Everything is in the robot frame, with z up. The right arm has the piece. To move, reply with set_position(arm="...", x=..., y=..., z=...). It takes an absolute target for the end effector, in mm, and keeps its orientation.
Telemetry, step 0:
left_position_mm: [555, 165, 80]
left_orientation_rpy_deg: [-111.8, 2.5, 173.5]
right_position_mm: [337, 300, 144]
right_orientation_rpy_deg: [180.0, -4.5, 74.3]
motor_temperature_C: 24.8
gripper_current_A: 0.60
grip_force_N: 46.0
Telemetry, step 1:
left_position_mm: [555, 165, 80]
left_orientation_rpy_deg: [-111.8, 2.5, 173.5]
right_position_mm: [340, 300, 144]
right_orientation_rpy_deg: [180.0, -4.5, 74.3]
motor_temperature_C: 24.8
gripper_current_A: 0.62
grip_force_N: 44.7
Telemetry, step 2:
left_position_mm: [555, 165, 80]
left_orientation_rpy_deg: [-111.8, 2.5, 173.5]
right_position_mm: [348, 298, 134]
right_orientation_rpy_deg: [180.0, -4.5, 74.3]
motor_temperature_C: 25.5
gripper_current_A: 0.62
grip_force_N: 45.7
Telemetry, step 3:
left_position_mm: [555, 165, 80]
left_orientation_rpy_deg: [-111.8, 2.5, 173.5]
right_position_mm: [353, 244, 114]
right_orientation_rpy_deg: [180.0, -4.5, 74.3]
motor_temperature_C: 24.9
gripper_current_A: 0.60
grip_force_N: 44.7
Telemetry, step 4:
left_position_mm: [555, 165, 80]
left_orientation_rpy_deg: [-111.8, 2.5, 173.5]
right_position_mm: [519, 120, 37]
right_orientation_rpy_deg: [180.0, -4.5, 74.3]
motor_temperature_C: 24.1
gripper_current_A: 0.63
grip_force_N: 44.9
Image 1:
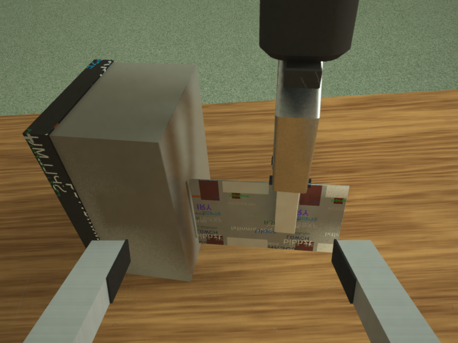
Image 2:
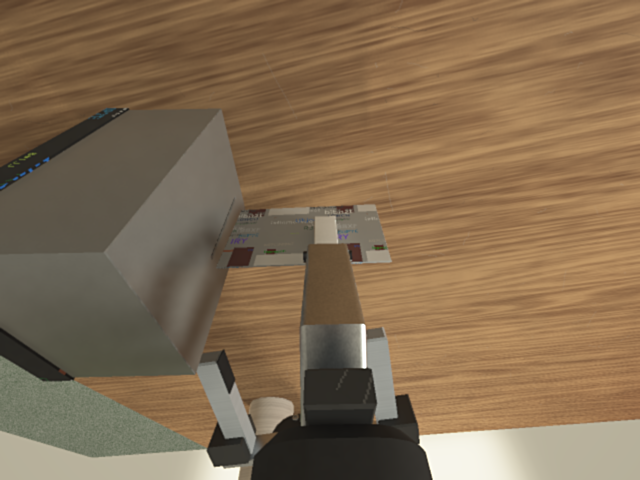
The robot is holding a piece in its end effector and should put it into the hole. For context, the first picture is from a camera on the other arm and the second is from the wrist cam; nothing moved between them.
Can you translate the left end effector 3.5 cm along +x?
set_position(arm="left", x=590, y=165, z=80)
